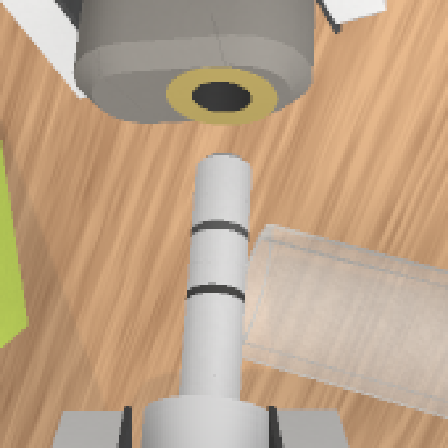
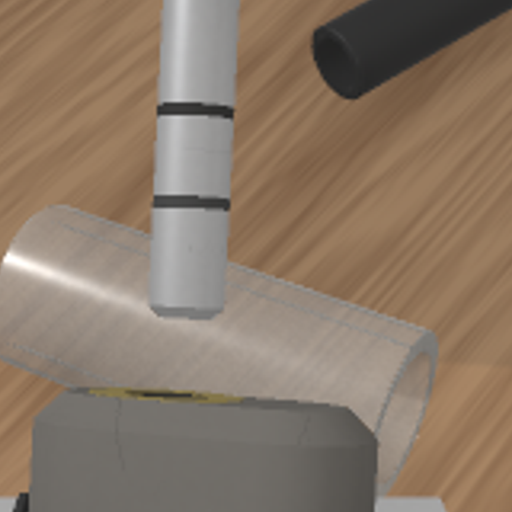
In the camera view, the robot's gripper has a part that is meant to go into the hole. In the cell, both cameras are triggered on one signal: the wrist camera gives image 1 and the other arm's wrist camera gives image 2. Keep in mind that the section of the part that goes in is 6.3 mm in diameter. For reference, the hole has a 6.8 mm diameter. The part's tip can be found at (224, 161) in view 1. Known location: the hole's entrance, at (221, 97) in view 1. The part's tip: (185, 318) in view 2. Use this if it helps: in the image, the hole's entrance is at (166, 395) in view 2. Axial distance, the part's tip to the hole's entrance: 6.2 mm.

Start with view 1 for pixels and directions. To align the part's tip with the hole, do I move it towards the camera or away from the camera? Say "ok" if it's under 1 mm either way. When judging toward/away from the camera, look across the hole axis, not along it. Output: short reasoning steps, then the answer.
View 1: leading end at (224, 161), hole at (221, 97)
View 2: leading end at (185, 318), hole at (166, 395)
Let g be the gap along the axis, d the offset away from view 1's camera, and s the offset to the right in view 1
s ≈ 0.8 mm
In view 1 it looks 7.3 mm out along the axis: 0.86 g + 0.52 d = 7.3
In view 2 it looks 6.4 mm out along the axis: 1.0 g + 0.06 d + 0.04 s = 6.4
Solving: g = 6.1 mm, d = 3.9 mm
Answer: towards
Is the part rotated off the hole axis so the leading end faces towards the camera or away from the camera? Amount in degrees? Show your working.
If it were straight, the part would be seen about 62° from end-on
It's seen about 61° from end-on
Its back end leans 62 - 61 = 1° towards the camera, so its leading end points away from the camera
Answer: away, 1°
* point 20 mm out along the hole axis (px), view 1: (210, 258)
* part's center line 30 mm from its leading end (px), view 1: (208, 416)
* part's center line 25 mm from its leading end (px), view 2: (200, 16)
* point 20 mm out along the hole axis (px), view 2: (180, 146)
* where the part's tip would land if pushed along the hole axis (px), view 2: (181, 392)
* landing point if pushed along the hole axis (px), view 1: (227, 115)
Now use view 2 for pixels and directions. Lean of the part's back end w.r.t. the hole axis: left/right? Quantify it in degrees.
0°
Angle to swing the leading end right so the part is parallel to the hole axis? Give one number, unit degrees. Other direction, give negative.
0
